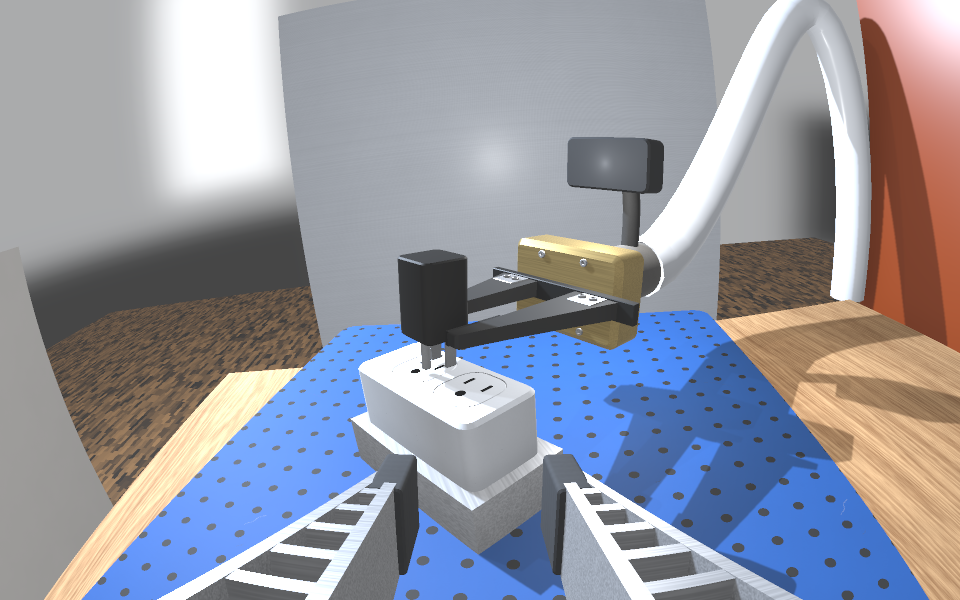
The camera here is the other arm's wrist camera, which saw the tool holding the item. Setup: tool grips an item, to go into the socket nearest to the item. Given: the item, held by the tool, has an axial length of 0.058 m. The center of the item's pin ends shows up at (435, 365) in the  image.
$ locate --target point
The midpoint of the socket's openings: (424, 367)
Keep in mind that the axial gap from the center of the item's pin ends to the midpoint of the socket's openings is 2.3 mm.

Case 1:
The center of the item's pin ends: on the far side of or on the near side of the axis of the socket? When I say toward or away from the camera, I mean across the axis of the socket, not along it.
near side

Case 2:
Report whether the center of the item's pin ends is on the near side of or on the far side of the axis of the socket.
near side
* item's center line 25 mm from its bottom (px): (433, 320)
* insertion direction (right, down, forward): [0.09, 0.95, 0.30]
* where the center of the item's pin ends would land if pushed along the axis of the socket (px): (436, 369)
